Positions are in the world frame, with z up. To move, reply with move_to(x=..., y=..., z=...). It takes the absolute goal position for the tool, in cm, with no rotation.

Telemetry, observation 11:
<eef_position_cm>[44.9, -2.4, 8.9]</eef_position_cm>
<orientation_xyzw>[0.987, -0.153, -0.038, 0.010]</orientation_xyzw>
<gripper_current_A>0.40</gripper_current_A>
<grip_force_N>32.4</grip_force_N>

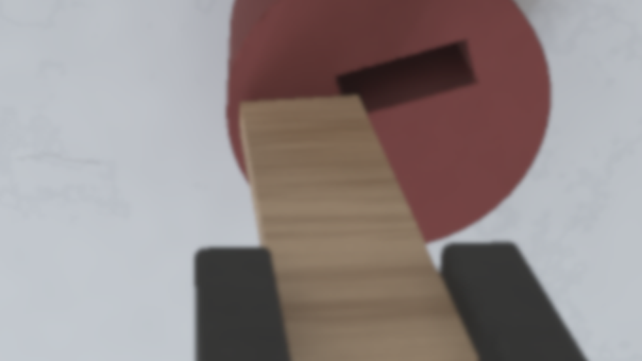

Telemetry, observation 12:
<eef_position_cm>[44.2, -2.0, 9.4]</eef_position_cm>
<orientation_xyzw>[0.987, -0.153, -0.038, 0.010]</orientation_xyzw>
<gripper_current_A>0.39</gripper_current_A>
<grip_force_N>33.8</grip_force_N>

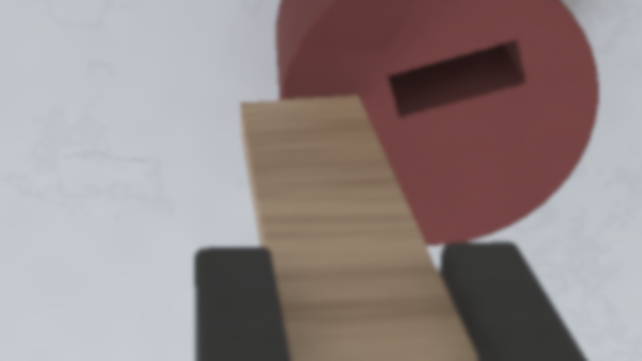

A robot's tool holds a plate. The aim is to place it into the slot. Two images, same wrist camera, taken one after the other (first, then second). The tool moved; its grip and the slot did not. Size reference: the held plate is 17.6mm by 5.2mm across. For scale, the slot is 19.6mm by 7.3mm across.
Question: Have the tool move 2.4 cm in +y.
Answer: move_to(x=44.2, y=0.4, z=9.4)

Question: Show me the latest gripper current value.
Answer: 0.39 A
